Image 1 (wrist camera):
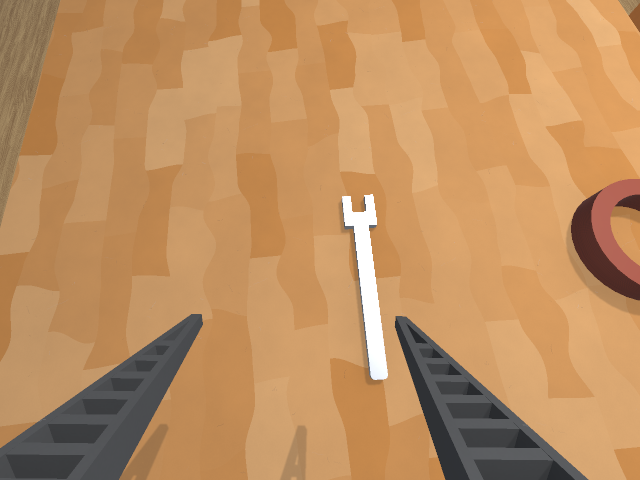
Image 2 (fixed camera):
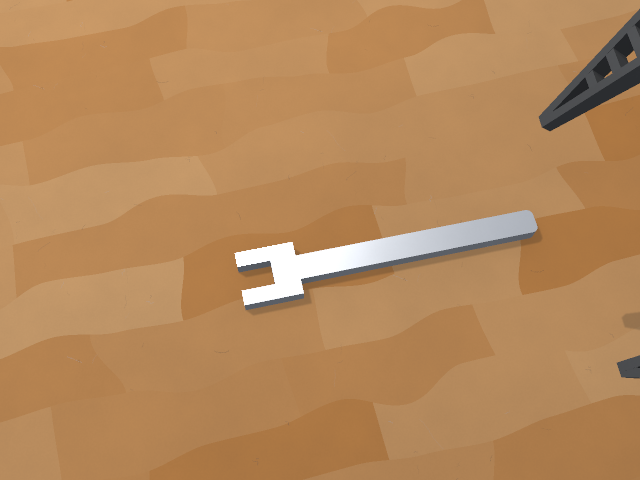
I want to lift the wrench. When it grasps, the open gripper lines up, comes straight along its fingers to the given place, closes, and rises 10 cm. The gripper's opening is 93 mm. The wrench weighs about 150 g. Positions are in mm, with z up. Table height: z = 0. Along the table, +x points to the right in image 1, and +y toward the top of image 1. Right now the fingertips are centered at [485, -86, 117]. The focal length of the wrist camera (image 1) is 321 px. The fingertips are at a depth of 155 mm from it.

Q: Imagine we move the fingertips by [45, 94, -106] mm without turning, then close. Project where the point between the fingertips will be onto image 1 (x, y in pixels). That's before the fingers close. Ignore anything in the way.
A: [358, 227]

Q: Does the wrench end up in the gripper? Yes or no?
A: No

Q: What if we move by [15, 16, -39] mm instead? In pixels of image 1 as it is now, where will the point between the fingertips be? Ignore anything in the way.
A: [328, 302]

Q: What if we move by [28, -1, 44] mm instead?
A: [371, 307]

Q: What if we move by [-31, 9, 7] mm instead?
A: [232, 299]

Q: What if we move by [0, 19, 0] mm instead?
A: [299, 282]

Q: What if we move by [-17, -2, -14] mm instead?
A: [267, 327]

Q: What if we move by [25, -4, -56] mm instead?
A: [343, 337]

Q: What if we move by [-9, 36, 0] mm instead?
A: [282, 250]

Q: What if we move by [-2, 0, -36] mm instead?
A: [299, 328]
